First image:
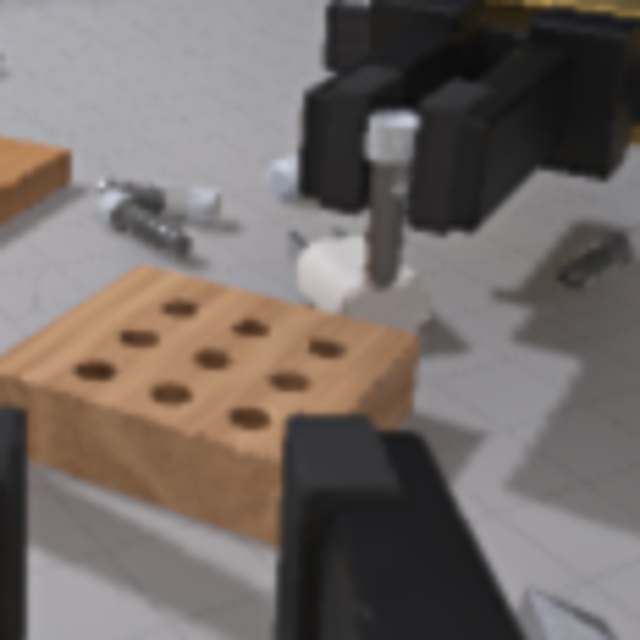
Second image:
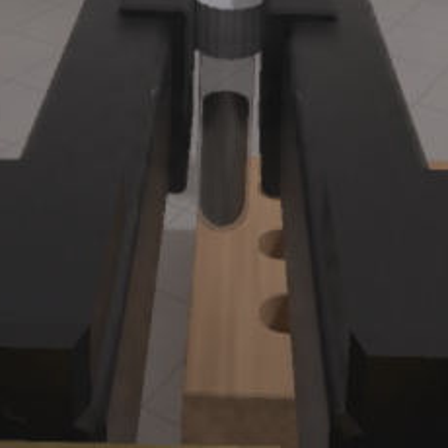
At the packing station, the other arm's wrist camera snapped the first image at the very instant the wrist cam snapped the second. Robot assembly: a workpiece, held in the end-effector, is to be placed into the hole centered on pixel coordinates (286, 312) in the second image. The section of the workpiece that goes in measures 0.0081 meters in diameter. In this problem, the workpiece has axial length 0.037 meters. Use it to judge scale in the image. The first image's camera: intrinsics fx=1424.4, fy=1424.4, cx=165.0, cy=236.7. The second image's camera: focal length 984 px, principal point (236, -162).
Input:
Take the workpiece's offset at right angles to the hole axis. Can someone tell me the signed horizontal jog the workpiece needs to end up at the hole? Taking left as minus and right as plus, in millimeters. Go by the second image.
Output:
+10.3 mm

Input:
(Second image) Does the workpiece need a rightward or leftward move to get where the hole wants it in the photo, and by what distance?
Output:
Rightward, 10.3 mm

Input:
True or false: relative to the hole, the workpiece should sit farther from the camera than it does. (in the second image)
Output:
True
